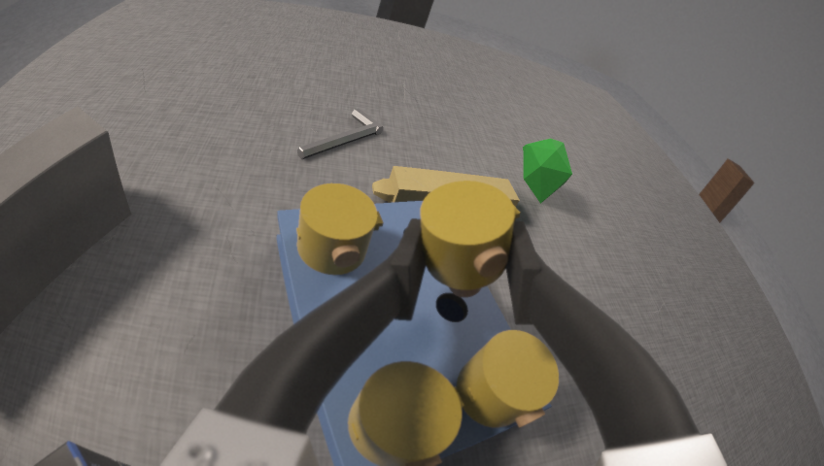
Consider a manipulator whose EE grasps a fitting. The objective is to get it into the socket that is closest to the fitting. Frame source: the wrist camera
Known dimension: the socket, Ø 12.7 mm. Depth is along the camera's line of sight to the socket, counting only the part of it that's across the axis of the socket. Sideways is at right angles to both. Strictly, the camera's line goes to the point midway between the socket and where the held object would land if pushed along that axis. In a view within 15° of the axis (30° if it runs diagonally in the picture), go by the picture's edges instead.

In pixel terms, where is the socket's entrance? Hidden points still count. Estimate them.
(452, 307)
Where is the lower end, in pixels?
(465, 284)
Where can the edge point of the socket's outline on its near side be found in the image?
(444, 318)
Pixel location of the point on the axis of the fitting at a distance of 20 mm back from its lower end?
(466, 247)
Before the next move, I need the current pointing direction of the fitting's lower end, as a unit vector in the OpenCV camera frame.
[0.08, 0.72, 0.69]
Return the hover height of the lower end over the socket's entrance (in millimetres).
12.8
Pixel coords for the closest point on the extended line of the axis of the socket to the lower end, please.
(465, 289)
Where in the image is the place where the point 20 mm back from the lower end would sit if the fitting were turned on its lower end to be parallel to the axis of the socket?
(488, 249)
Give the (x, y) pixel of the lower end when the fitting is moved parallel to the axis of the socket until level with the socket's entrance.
(452, 302)
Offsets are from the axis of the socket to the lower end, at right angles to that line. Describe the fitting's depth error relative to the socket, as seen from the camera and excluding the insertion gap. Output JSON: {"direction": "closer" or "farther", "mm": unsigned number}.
{"direction": "farther", "mm": 2.0}
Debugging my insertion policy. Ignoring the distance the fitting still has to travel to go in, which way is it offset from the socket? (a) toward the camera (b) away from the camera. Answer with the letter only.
b
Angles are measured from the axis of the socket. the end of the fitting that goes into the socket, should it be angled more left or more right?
left
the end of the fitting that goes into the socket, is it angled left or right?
right
